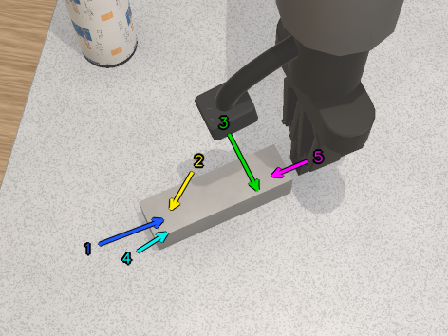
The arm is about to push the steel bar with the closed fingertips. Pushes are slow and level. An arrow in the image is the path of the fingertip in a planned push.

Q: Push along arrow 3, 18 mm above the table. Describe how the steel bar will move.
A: It slides, and turns clockwise by about 30° (seen from above).
